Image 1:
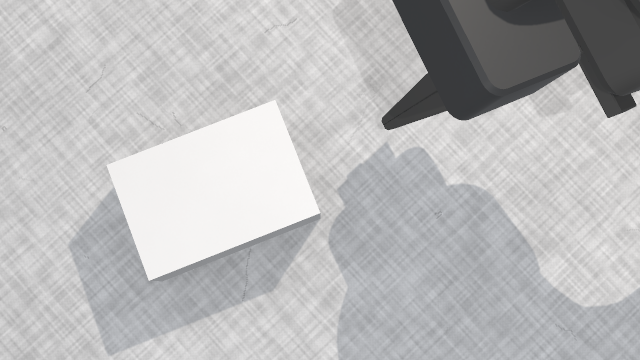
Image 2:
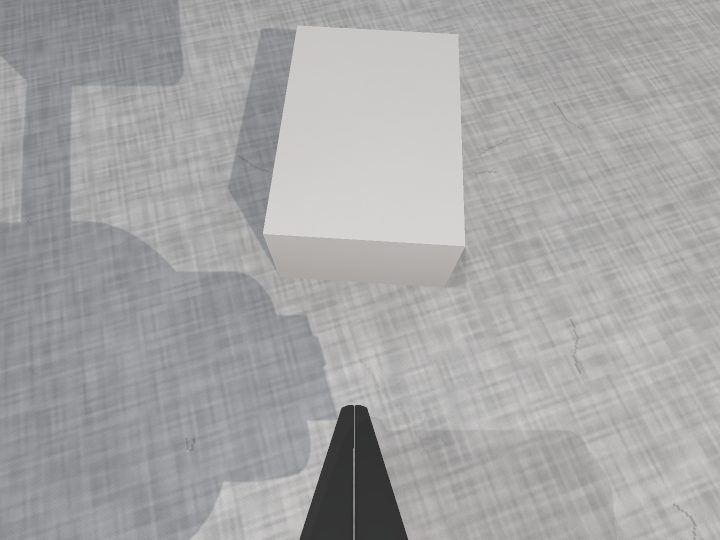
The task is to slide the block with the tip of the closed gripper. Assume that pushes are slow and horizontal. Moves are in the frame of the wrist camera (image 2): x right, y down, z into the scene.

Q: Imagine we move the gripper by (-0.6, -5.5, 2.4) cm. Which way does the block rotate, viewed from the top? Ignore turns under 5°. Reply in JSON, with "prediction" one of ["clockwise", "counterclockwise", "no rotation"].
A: {"prediction": "clockwise"}
